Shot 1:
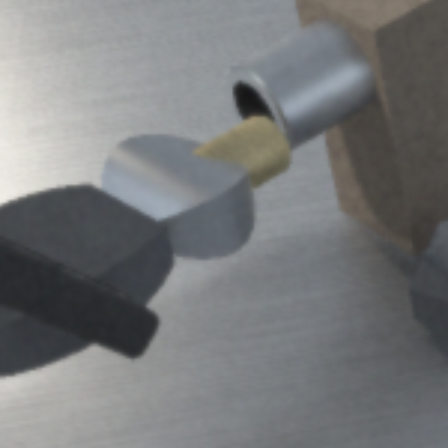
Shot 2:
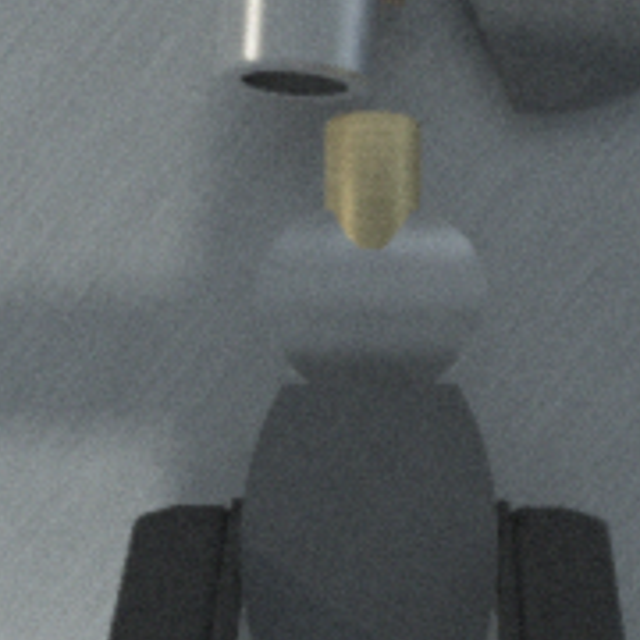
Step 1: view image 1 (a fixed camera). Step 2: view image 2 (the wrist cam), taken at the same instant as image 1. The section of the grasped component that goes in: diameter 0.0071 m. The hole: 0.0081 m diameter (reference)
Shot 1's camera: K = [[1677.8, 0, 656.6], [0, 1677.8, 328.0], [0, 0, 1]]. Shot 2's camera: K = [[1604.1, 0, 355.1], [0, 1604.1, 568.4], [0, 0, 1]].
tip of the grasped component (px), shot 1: (271, 142)
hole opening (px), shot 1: (255, 112)
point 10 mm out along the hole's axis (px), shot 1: (184, 152)
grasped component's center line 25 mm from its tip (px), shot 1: (90, 246)
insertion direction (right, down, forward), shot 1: [0.67, -0.52, 0.53]
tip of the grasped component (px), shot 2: (373, 123)
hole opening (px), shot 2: (294, 84)
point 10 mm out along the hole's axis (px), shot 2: (284, 220)
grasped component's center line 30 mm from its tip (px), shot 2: (370, 526)
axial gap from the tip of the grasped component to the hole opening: 2.4 mm
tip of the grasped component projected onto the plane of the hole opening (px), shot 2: (375, 90)
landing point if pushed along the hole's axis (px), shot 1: (287, 133)
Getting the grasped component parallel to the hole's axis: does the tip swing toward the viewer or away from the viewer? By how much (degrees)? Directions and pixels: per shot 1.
toward, 5°
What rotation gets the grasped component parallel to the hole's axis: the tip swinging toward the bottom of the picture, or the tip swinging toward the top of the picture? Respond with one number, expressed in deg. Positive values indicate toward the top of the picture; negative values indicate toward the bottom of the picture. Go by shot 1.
0
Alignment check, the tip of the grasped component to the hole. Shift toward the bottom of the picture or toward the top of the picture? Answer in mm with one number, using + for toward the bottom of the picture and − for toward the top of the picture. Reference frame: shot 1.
-3.8
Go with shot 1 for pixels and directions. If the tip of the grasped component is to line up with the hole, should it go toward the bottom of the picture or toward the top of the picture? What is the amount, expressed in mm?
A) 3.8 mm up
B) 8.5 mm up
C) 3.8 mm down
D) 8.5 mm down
A
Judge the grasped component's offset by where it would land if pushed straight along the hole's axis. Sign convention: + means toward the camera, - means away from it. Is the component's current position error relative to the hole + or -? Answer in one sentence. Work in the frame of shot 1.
The error is +.
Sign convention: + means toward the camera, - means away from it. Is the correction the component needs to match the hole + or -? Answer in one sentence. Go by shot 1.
The correction is -.
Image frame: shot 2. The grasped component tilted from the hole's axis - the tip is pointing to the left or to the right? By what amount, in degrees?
left, 4°
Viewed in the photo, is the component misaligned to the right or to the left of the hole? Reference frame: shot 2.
Right
